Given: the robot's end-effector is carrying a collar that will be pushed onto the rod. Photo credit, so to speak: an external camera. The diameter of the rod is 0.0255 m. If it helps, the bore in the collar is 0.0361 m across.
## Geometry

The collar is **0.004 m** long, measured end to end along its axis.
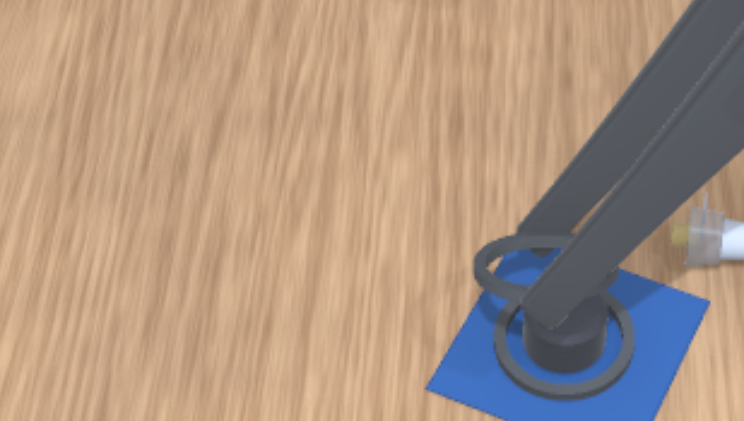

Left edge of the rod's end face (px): (530, 304)
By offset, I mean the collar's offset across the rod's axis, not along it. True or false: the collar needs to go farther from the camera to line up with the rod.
False
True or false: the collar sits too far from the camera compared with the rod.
True
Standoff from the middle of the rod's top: 10.8 mm
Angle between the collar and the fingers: 41°
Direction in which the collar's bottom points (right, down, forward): [0.00, 0.94, 0.35]
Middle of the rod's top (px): (565, 306)
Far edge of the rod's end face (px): (566, 277)
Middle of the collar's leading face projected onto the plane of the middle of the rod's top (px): (545, 294)
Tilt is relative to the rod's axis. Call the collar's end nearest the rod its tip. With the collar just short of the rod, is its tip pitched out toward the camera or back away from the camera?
Out toward the camera
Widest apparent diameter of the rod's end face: 71 px
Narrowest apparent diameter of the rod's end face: 57 px
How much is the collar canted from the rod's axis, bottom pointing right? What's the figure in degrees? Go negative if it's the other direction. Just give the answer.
+3
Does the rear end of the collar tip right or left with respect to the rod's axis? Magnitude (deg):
Left, 3°
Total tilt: 28°
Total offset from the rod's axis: 7.6 mm
